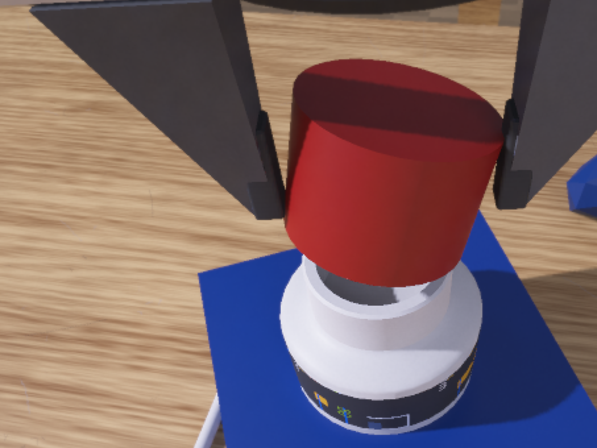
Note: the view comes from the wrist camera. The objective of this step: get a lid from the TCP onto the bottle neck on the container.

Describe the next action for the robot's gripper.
Tilt the lid's back end 13 degrees to the left and 10 degrees nearer to the camera, pivoting on its leading end. Shift the lid 1.9 mm further from the camera. Then slide it straight on.
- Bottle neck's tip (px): [377, 255]
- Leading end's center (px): [375, 226]
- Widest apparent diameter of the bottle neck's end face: 146 px
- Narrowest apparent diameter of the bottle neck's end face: 110 px
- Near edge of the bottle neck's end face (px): [381, 314]
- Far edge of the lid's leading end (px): [368, 178]
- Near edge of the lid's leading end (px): [383, 287]
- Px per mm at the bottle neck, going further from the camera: 3.0
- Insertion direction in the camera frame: [0.04, 0.55, 0.84]
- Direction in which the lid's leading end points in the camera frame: [-0.19, 0.68, 0.71]
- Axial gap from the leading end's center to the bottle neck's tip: 12.0 mm
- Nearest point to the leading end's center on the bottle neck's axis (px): [374, 221]
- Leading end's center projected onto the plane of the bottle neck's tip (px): [377, 261]
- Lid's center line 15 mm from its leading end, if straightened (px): [371, 175]
